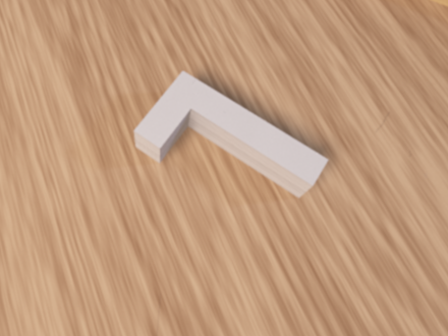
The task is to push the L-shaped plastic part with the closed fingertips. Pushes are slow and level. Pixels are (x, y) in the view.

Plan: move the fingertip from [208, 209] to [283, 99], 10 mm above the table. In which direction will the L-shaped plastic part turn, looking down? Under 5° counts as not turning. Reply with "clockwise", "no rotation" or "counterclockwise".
counterclockwise

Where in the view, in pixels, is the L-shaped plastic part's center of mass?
[221, 132]

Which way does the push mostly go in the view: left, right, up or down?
up
